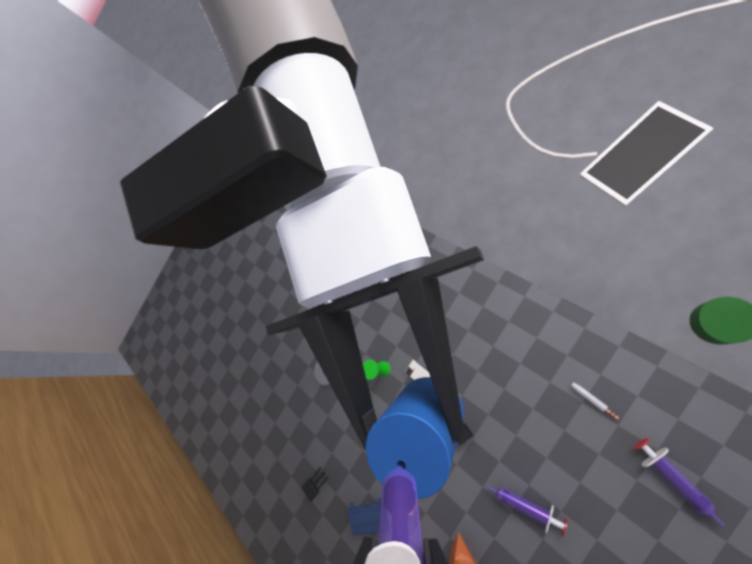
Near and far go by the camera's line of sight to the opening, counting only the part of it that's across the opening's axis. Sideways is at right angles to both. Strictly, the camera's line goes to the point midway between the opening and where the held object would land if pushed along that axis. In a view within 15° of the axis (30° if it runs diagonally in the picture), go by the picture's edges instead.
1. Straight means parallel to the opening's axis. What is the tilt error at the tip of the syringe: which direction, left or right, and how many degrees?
Left, 14.0°

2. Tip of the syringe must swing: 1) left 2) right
2

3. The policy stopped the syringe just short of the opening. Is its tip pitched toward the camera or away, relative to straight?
Its tip is pitched away from the camera.

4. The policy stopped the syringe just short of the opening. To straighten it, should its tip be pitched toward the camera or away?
Its tip should be pitched toward the camera.

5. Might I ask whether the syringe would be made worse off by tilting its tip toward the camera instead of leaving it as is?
No
